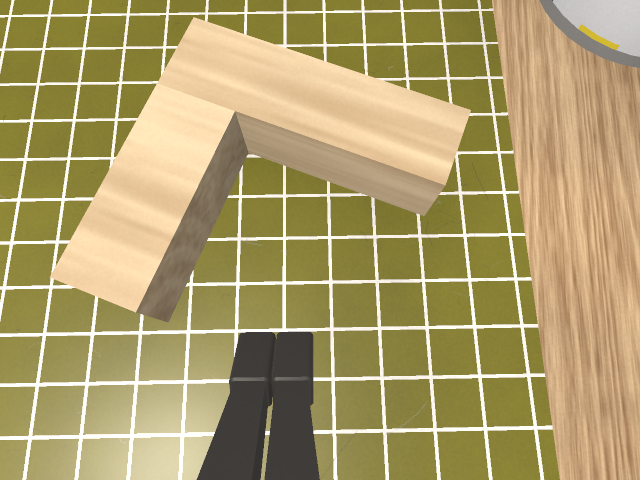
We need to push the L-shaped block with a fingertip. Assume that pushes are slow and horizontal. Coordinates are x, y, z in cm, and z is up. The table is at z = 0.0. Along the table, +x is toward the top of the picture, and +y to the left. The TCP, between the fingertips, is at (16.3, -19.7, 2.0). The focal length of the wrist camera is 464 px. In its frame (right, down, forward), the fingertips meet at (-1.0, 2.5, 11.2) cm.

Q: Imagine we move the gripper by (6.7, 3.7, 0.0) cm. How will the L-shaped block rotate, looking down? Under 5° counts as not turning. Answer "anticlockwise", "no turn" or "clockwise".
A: clockwise

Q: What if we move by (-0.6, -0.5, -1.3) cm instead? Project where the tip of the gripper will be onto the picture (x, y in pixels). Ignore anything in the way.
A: (299, 370)

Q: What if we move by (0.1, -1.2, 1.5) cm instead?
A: (325, 335)

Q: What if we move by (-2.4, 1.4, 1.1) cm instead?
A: (202, 465)

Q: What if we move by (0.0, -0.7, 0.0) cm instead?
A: (306, 343)
